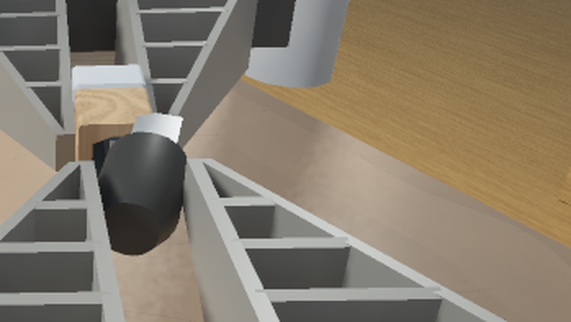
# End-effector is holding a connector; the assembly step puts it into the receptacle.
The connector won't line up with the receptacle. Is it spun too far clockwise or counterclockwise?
It's spun 5° too far clockwise.
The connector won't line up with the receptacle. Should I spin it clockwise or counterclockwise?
Spin it 5° counterclockwise.
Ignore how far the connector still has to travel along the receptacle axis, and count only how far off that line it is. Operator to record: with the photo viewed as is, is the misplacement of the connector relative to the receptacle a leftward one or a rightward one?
Rightward
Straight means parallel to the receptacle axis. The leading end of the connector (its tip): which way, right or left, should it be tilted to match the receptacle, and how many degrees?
Left, 13°
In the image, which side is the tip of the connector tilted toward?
Right
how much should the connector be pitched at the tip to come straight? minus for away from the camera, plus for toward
+6°
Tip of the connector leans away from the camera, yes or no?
Yes
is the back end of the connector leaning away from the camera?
no
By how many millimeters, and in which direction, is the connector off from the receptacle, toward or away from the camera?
3.6 mm toward the camera
